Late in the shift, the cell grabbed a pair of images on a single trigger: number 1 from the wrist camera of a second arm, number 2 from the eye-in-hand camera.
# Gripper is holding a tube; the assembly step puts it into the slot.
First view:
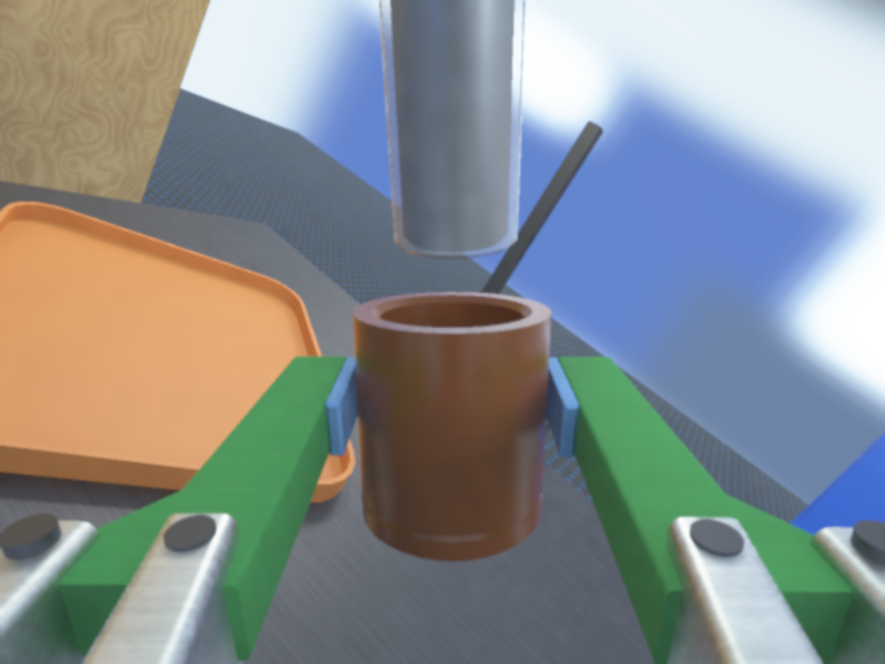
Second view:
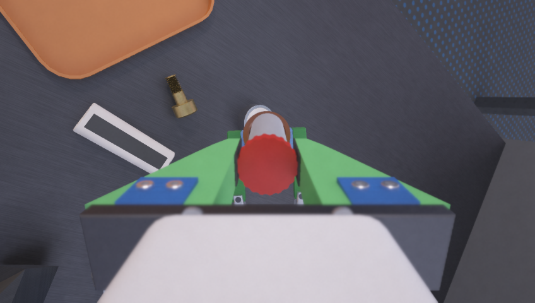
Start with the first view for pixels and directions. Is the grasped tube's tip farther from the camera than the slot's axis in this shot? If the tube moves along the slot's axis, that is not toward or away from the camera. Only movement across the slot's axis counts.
Yes
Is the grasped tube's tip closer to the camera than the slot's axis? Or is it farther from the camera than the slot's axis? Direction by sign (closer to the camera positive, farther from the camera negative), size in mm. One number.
-5
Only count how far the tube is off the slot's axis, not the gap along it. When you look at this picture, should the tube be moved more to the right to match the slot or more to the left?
left
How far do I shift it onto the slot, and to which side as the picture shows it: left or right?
1 mm to the left
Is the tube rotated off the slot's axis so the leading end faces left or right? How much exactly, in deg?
Right, 1 degree
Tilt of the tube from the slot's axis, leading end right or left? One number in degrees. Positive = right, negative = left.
+1
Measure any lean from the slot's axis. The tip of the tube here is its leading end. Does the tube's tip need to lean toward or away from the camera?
It needs to lean toward the camera.
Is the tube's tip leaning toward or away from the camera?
It's leaning away from the camera.
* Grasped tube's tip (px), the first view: (455, 242)
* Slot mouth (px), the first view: (451, 309)
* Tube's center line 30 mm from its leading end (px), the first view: (452, 45)
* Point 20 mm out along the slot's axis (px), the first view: (452, 187)
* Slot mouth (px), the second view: (266, 135)
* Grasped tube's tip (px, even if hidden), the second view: (267, 128)
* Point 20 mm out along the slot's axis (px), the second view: (266, 136)
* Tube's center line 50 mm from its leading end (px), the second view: (267, 151)
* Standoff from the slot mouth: 11 mm
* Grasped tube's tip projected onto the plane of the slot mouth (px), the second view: (267, 128)
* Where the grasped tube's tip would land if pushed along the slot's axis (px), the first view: (455, 303)
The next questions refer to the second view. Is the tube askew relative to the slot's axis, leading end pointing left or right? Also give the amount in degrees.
0 degrees
